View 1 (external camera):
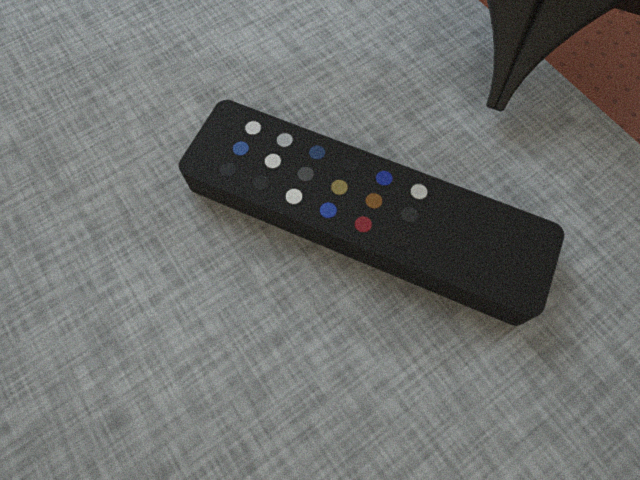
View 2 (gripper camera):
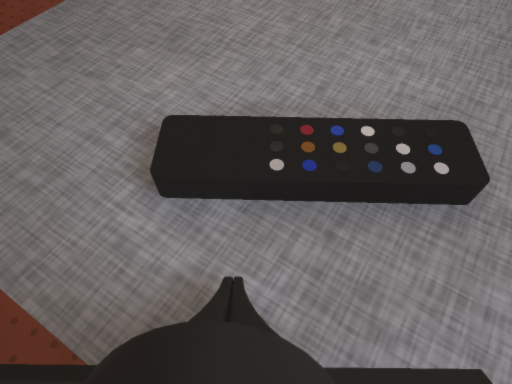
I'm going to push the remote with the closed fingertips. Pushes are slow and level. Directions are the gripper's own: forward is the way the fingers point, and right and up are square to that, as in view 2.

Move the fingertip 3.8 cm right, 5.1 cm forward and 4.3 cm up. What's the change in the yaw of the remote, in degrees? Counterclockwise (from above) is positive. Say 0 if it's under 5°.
0

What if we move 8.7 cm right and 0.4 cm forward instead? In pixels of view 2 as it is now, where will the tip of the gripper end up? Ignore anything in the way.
[441, 284]

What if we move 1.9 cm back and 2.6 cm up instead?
[228, 247]
